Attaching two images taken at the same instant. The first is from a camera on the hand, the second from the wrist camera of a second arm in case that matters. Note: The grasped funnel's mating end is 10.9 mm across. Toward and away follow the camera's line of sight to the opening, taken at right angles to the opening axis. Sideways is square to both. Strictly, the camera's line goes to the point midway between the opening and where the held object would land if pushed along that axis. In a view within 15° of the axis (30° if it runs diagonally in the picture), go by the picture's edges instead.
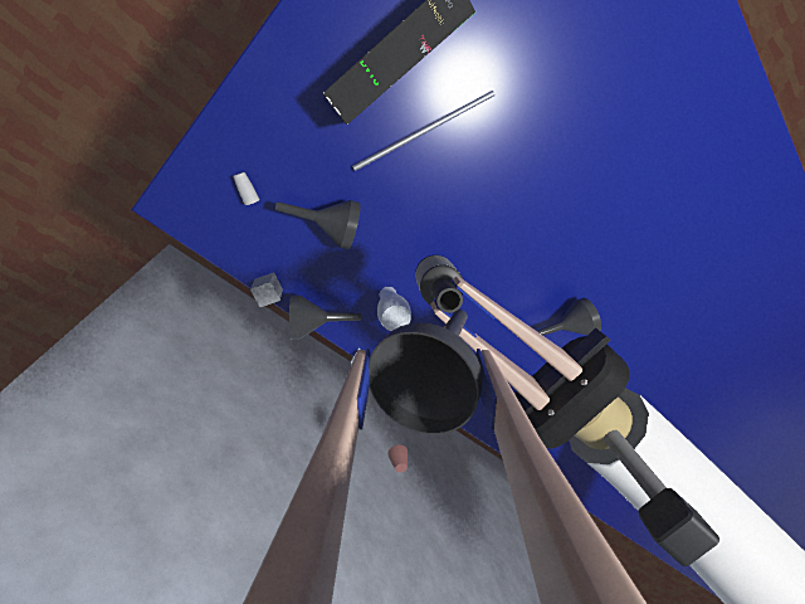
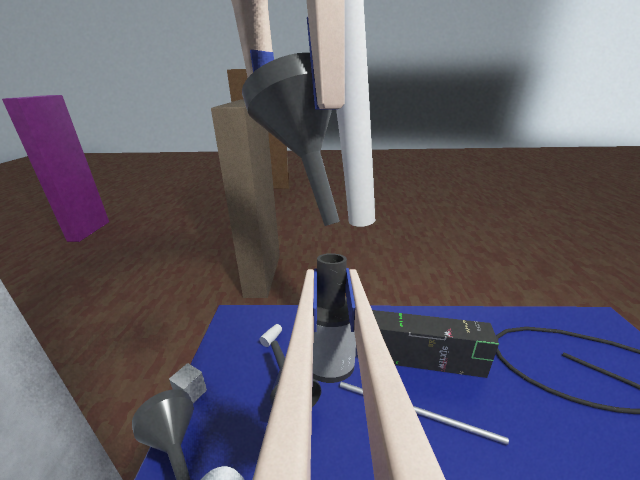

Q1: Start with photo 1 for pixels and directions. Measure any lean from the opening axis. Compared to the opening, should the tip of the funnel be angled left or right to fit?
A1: Left.
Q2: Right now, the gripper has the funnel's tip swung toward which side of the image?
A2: Right
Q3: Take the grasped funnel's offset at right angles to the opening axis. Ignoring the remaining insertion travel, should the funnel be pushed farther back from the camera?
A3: No.
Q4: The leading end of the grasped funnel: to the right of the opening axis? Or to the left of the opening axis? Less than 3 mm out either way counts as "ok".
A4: ok
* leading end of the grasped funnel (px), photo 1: (460, 316)
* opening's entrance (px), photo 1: (450, 300)
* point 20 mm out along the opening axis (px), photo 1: (455, 310)
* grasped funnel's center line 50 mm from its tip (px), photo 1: (438, 353)
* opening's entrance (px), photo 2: (331, 258)
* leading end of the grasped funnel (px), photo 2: (332, 224)
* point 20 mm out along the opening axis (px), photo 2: (332, 225)
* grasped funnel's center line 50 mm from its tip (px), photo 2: (304, 136)
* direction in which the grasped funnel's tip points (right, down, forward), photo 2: [0.30, 0.95, 0.02]
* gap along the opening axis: 21.8 mm
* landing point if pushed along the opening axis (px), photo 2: (331, 261)
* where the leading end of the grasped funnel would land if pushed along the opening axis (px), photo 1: (453, 304)
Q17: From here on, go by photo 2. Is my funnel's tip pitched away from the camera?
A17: No.
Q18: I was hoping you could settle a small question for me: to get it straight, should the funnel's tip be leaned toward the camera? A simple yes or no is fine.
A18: No
